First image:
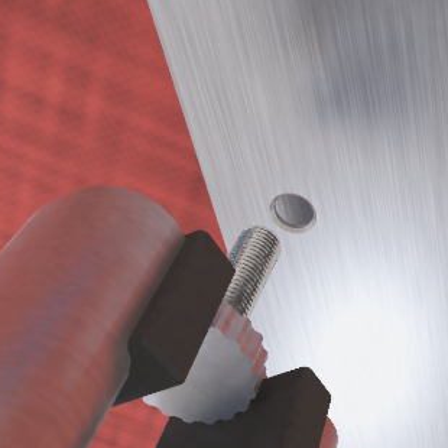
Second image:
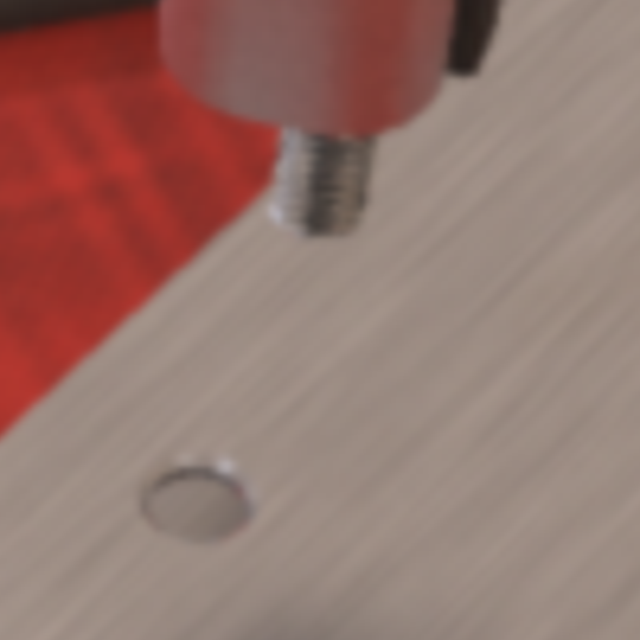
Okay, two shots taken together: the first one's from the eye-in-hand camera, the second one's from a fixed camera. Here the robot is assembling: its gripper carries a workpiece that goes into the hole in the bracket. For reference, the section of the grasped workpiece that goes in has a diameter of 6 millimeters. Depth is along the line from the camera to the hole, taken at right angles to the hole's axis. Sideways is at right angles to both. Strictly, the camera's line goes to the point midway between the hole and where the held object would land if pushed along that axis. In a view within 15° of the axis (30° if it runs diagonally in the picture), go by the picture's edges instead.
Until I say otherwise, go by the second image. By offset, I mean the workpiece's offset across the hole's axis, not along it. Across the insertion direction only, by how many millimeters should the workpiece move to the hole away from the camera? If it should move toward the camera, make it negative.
-5.6 mm

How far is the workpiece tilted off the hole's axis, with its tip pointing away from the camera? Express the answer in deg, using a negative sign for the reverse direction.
-3.9

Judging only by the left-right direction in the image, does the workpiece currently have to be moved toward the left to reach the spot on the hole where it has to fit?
Yes
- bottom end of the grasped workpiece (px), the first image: [260, 243]
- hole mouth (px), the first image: [293, 213]
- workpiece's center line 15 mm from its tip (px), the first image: [229, 300]
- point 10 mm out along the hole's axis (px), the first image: [279, 247]
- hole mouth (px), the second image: [198, 498]
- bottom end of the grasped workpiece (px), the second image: [316, 211]
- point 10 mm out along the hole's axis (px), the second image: [207, 392]
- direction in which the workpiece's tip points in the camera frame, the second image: [-0.06, 0.75, 0.66]
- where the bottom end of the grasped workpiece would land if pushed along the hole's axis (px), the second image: [294, 441]
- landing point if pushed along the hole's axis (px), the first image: [293, 170]

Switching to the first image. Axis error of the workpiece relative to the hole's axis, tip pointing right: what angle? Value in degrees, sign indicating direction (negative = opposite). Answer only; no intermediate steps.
1.9
